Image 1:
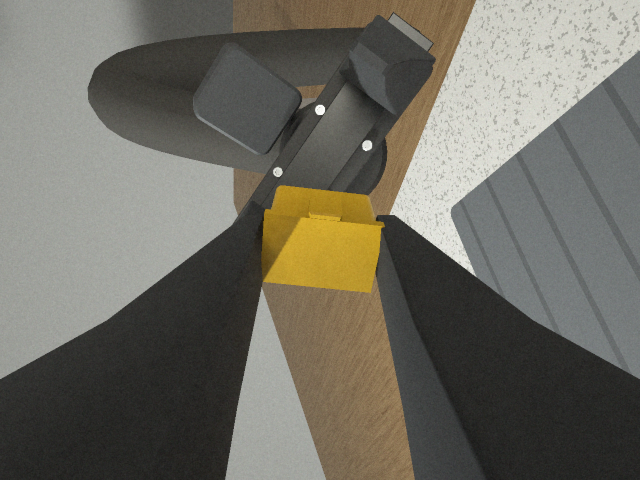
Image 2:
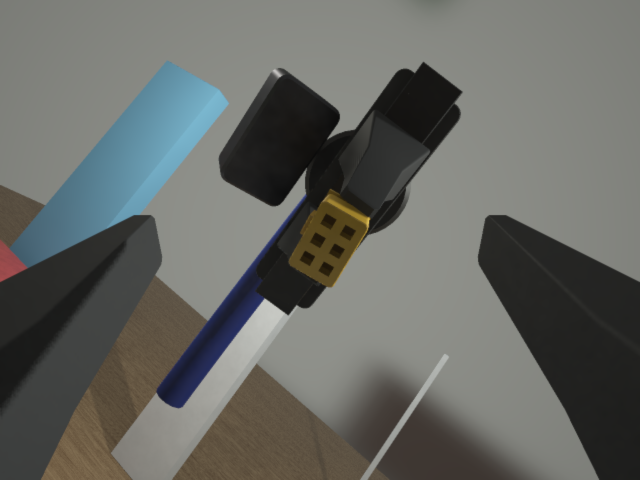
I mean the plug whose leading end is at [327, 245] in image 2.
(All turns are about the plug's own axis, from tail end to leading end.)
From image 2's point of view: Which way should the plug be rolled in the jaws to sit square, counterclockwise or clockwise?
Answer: clockwise
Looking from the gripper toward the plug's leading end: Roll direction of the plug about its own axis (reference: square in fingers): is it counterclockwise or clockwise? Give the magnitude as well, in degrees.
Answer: 7° clockwise
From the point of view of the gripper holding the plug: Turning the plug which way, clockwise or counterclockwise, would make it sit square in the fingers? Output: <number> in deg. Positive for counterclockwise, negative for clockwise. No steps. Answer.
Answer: 7
